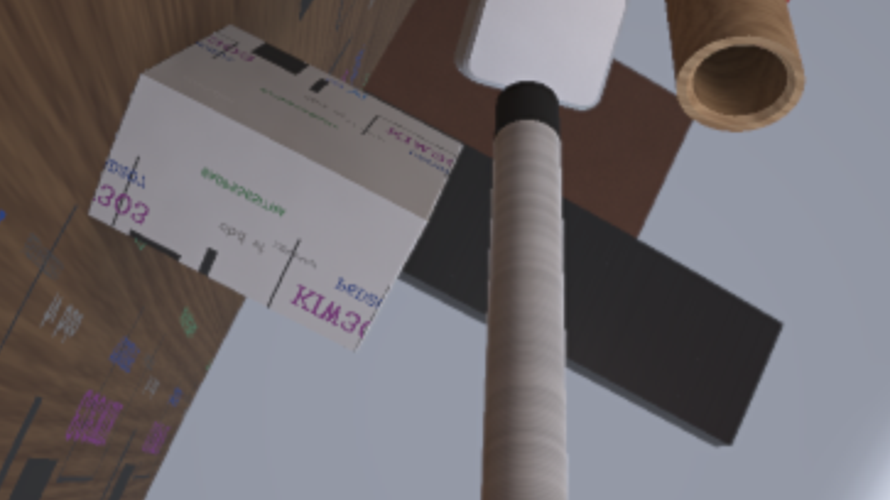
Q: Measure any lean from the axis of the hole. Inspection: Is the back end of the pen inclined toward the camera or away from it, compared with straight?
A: The back end is inclined 5° toward the camera.
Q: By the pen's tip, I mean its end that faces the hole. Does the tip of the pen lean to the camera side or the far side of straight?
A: It leans to the far side, by 5°.
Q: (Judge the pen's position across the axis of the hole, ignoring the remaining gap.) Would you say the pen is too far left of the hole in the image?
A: Yes
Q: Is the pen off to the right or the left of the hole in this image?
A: The left
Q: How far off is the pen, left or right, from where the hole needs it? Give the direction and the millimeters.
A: 35.4 mm left
